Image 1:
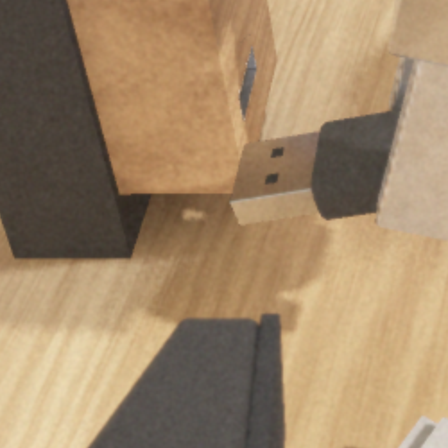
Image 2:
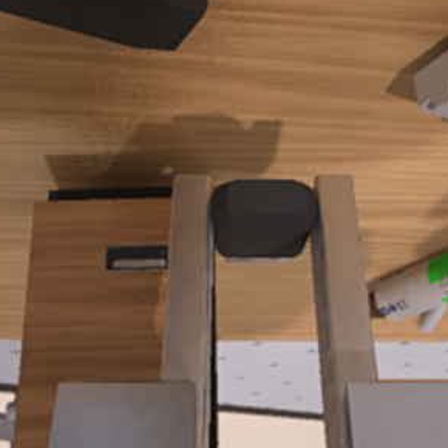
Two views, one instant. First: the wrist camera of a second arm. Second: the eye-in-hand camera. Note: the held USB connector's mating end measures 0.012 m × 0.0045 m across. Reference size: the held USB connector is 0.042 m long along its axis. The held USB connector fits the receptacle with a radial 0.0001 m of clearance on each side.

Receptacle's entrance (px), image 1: (247, 82)
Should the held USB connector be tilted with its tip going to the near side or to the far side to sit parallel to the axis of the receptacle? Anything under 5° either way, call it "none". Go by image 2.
Near side
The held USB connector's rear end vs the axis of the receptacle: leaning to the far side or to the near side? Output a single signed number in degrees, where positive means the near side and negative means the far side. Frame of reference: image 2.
+11
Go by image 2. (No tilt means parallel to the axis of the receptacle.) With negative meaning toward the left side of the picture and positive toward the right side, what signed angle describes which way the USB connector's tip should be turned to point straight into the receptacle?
-2°
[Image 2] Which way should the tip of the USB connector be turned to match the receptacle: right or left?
Left
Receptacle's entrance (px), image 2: (138, 257)
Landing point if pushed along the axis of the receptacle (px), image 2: (257, 256)
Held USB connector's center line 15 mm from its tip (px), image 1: (343, 167)
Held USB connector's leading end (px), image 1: (241, 183)
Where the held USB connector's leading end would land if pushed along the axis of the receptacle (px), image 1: (220, 183)
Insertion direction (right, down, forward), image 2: [0.00, 0.46, 0.89]
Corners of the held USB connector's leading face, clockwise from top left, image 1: (243, 142), (253, 166), (239, 226), (228, 202)
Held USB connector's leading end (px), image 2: (258, 250)
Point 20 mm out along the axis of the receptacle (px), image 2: (126, 214)
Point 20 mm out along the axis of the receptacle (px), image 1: (375, 80)
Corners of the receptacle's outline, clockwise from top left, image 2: (106, 246), (171, 244), (171, 268), (105, 270)
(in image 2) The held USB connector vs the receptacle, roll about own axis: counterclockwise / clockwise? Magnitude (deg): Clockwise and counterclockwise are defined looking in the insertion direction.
2° clockwise
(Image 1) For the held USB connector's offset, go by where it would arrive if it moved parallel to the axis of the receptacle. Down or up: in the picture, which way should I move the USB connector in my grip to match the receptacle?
up
